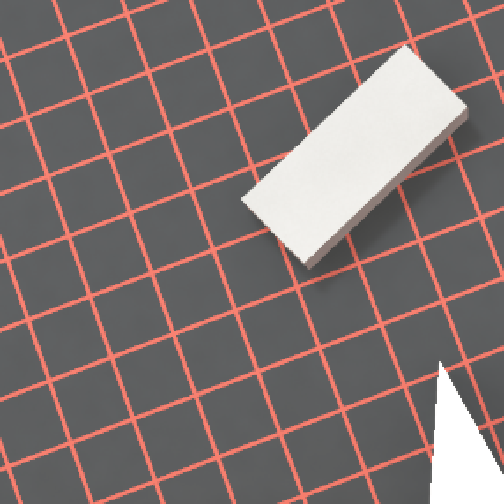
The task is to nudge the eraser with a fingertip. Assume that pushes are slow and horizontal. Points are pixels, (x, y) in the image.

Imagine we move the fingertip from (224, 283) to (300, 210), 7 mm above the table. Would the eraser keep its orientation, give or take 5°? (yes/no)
yes
